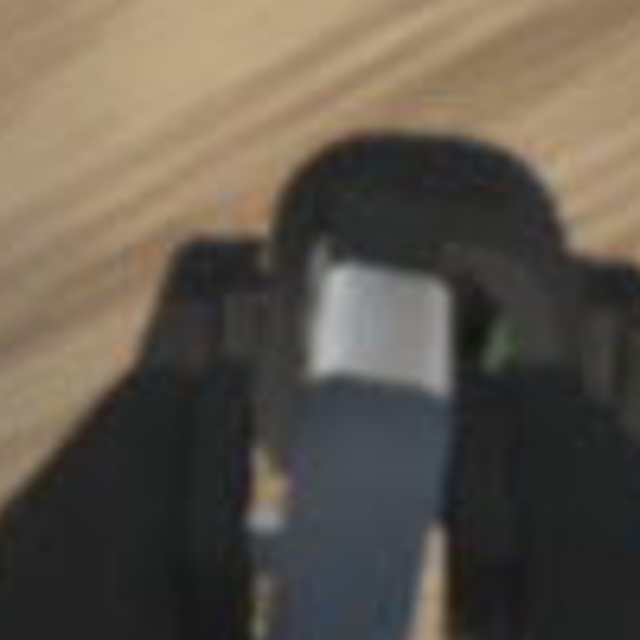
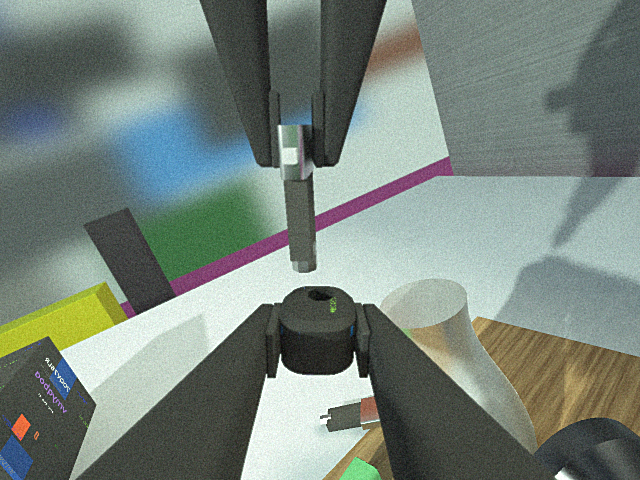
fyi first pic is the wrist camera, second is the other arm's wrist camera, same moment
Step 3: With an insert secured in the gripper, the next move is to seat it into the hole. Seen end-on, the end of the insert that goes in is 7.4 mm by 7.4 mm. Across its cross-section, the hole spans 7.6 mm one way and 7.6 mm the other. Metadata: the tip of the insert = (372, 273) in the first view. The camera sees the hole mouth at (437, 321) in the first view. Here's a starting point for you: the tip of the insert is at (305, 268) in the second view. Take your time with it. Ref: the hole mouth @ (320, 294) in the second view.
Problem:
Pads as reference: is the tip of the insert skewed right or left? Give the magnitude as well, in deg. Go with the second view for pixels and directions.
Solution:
right, 2.7 degrees
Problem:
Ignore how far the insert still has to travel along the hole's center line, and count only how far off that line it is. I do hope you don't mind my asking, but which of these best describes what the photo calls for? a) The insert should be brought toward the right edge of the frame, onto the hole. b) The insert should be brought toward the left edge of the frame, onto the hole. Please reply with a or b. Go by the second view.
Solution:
a
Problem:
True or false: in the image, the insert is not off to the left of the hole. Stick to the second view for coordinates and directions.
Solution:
False
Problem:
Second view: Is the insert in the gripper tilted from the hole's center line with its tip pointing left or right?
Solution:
right
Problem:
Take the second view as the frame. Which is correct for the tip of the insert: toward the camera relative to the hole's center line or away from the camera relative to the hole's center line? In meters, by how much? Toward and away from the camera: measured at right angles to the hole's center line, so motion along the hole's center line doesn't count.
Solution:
away, 0.006 m
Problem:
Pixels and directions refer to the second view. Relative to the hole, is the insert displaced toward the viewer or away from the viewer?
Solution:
Away from the viewer
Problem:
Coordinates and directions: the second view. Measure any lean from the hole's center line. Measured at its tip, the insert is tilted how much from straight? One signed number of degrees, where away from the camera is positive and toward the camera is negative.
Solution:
-2.1°
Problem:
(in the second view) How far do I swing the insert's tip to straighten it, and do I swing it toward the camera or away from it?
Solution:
2.1°, away from the camera
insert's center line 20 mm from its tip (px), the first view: (360, 402)
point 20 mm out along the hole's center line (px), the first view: (453, 463)
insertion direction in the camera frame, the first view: [-0.01, -0.23, 0.97]
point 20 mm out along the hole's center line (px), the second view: (320, 231)
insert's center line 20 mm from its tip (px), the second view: (300, 204)
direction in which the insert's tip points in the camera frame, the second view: [0.04, 0.95, 0.31]
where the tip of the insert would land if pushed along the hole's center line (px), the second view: (305, 285)
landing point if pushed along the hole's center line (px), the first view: (370, 237)
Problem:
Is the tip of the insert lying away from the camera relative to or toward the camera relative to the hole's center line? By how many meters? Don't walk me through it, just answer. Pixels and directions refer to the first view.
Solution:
toward, 0.006 m
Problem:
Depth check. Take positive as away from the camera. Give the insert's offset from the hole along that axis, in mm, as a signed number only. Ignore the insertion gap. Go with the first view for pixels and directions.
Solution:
-6
